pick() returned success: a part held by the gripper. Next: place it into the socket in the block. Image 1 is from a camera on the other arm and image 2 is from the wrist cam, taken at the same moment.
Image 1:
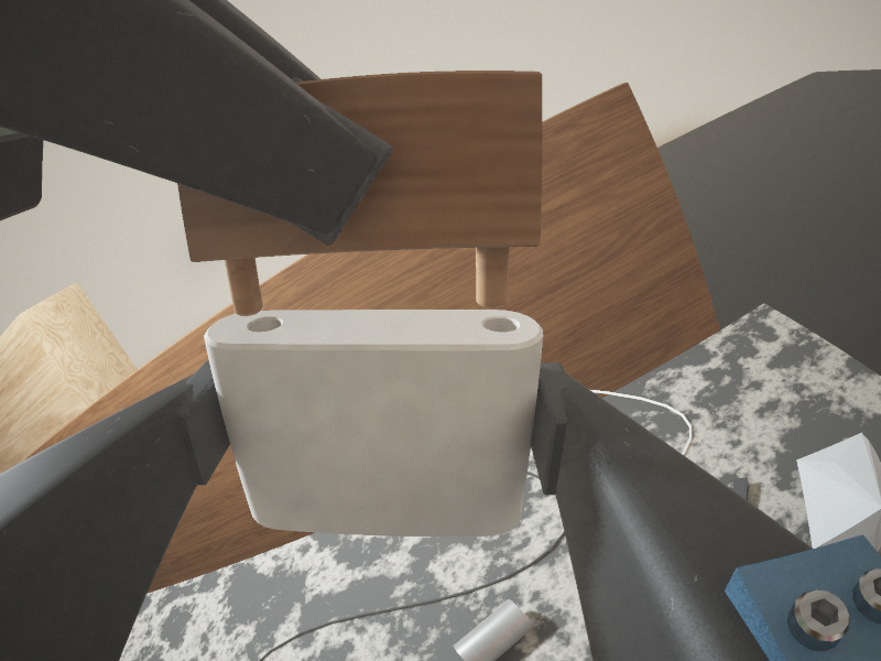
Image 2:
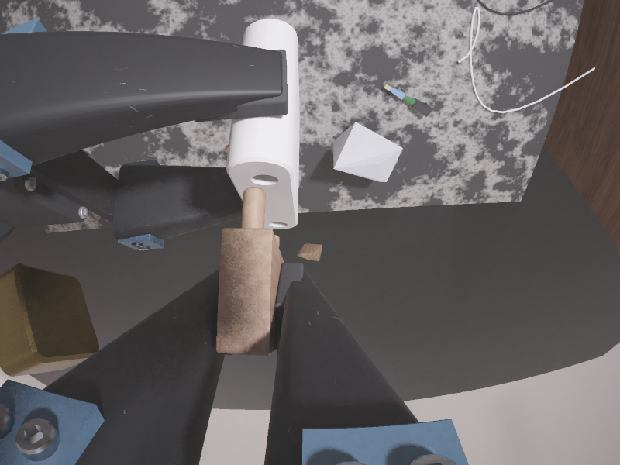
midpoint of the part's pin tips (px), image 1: [365, 307]
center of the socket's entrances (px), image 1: [379, 323]
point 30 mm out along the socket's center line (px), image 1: [372, 153]
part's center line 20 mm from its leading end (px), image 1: [356, 192]
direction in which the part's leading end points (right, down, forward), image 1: [0.03, 0.90, 0.43]
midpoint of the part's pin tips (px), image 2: [265, 217]
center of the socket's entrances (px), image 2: [272, 206]
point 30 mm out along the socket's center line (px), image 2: [269, 304]
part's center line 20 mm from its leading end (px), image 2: [262, 283]
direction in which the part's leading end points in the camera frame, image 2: [0.01, -0.96, 0.27]
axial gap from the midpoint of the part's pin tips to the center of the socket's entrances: 4 mm
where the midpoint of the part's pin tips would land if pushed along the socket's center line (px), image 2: [265, 204]
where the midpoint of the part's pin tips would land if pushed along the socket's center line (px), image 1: [367, 328]

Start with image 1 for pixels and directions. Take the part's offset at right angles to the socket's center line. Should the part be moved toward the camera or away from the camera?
away from the camera

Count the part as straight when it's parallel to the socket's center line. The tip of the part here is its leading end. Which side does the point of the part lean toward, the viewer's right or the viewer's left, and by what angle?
The viewer's right, 2°

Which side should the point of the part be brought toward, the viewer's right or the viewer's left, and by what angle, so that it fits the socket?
The viewer's left, 2°

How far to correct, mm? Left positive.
-2 mm

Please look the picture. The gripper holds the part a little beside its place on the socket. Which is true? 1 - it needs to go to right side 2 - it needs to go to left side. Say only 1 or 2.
1

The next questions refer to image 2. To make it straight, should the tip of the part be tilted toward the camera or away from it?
The tip should be tilted 2° toward the camera.

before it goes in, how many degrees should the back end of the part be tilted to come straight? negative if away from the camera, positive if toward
-2°
